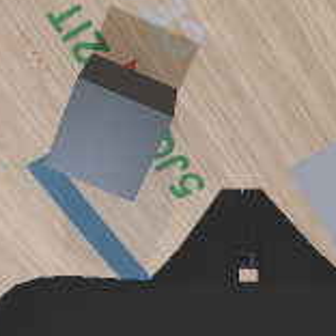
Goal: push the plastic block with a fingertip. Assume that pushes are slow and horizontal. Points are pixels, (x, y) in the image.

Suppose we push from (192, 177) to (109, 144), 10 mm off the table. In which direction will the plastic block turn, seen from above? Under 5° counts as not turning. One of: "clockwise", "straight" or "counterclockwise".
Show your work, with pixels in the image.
In the image, it goes mostly left.
The center of mass is at (112, 126). Projected to the push's height, it's at (114, 121).
The push's line passes below the center of mass.
Pushing left, below the center of mass, turns it clockwise.
Answer: clockwise
